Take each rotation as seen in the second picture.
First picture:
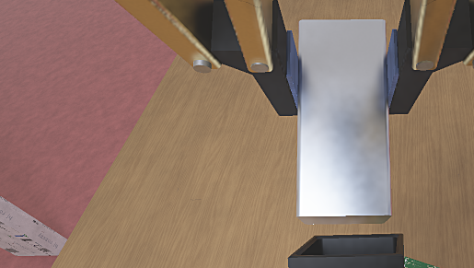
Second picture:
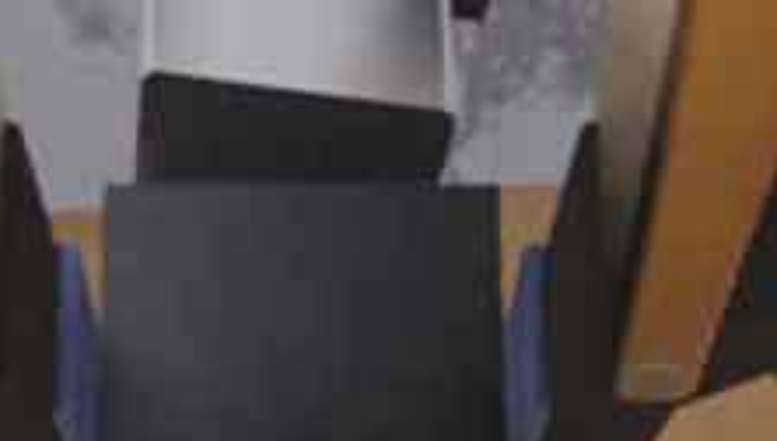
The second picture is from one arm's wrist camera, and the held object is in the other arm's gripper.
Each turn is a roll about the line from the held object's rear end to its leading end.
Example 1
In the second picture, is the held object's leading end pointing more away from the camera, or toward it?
Toward
